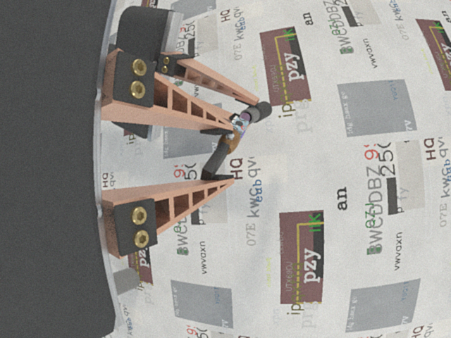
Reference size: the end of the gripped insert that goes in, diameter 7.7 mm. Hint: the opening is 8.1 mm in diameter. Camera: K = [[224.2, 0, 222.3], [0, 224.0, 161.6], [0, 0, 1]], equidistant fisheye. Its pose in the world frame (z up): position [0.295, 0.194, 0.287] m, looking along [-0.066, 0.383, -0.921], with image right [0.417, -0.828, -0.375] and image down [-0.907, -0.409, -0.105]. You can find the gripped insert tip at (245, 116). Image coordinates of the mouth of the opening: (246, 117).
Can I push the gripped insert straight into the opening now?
Not yet. Tilt the gripped insert's rear end 19° up in the image and 6° towards the camera, pivoting on its tip. Shift the gripped insert 1.2 mm away from the camera. Then slide it straight in.
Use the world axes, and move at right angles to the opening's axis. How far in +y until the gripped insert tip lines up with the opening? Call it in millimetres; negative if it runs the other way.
0.6
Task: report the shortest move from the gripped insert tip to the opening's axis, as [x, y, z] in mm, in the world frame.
[-1.0, 0.6, -0.5]
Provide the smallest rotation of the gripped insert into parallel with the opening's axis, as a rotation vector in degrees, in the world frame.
[-7, 18, -3]
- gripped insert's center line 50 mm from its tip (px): (217, 158)
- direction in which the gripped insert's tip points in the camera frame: [0.41, -0.65, 0.64]
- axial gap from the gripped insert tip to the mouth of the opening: 4.0 mm
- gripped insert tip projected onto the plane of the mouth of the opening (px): (247, 116)
